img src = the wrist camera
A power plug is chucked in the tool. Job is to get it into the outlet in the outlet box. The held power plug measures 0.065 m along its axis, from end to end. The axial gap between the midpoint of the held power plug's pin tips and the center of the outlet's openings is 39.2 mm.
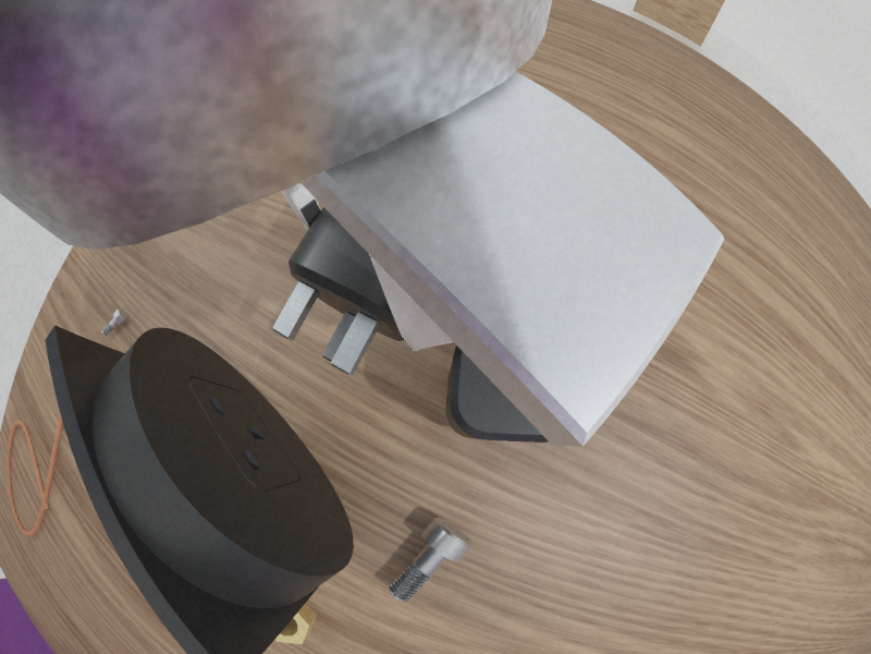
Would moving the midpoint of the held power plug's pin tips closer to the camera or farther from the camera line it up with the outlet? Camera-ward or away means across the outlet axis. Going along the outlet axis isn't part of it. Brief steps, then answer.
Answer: Leading end at (322, 357), outlet at (246, 432)
Gap along the axis ≈ 39.2 mm
Pushed straight in, it lands at (236, 434)
Its miss has a component of 8.6 px closer to the camera
Scale that way ≈ 1.11 px/mm
Offset = 8.6 / 1.11 = 7.7 mm
Final answer: farther
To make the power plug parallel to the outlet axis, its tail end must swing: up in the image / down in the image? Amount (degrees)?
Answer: down, 21°
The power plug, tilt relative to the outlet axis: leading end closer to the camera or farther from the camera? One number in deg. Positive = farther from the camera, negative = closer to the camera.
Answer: -2
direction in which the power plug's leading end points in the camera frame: [-0.46, 0.87, -0.18]
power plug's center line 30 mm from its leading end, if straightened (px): (394, 296)
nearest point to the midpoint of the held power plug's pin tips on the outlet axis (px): (327, 360)
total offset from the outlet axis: 8.0 mm
